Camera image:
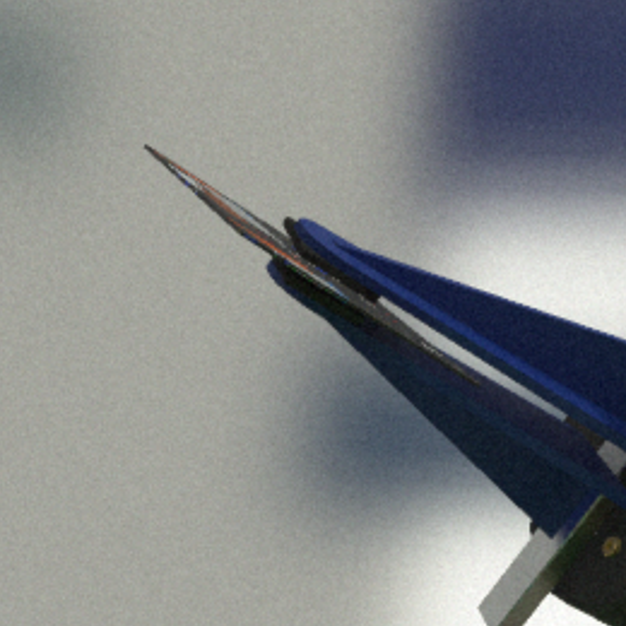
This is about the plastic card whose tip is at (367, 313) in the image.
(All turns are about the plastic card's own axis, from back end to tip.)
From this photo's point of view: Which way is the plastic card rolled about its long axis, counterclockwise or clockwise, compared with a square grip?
Clockwise
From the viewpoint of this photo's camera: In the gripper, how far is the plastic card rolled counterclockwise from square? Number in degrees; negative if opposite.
-2
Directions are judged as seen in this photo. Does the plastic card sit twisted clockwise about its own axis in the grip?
Yes
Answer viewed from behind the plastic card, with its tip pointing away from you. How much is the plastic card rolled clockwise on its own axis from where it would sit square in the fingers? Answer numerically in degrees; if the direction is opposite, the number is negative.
-2
